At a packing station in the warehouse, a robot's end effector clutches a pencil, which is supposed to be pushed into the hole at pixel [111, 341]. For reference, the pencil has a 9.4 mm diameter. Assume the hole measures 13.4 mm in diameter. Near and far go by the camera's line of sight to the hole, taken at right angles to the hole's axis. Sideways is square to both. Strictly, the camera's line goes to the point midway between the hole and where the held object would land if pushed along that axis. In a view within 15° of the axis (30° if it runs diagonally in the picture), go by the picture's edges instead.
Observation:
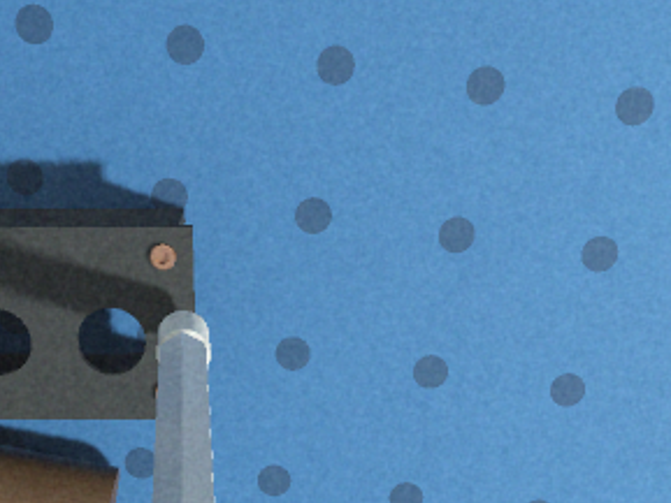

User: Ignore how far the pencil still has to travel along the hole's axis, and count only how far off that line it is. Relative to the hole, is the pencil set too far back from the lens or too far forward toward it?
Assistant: Too far forward toward the lens, 9.1 mm.
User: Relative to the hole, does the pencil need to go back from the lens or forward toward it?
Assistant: Back from the lens, 9.1 mm.
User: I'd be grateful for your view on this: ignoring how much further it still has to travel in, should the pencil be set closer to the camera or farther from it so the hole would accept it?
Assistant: farther
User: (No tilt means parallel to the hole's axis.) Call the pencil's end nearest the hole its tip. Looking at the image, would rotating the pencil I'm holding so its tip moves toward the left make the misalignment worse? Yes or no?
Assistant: Yes
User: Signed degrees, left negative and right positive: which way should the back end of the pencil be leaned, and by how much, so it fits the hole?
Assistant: -5°
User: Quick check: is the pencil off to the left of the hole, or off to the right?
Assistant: It's off to the right.
